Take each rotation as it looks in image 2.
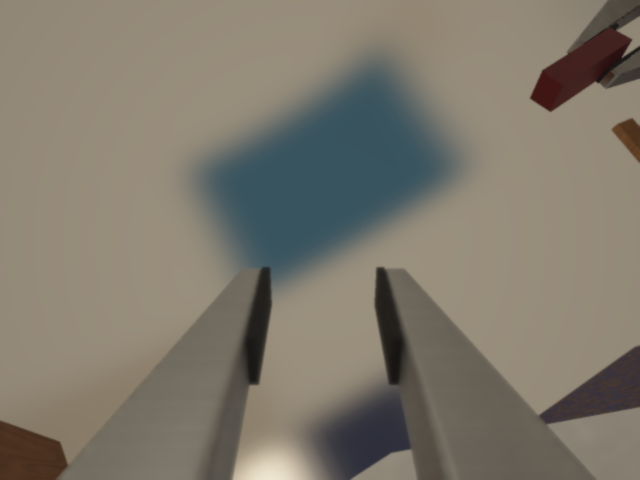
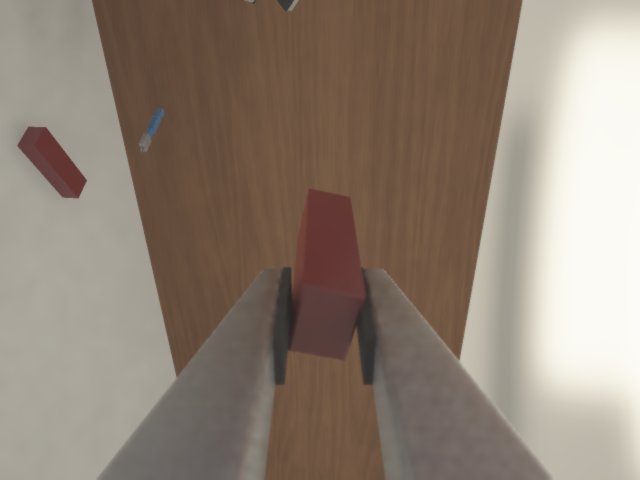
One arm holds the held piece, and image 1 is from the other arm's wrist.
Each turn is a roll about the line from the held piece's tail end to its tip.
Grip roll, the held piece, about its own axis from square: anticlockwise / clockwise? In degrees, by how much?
clockwise, 12°
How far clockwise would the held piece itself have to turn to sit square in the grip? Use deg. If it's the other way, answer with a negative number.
-12
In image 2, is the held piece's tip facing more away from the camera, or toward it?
away
